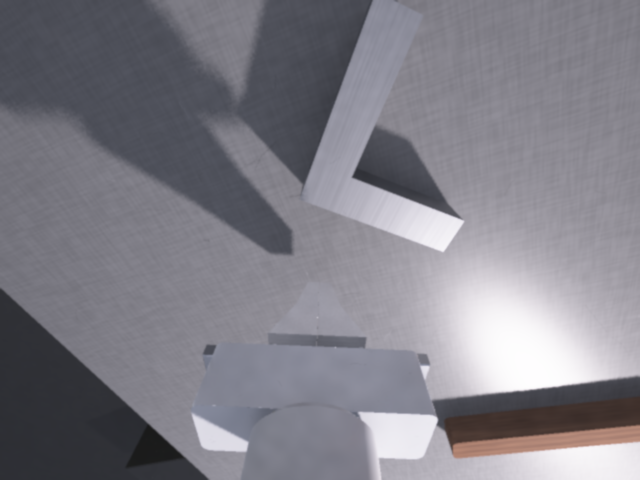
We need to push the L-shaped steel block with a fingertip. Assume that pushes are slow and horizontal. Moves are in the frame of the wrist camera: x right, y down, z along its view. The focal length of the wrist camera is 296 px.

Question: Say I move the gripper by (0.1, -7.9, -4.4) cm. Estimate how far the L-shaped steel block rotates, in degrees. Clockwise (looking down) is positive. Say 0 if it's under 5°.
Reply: 38

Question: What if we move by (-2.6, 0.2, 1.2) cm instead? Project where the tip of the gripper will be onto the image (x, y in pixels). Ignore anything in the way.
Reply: (275, 292)

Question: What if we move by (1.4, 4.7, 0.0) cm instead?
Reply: (344, 378)

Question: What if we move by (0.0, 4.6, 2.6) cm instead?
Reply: (319, 357)
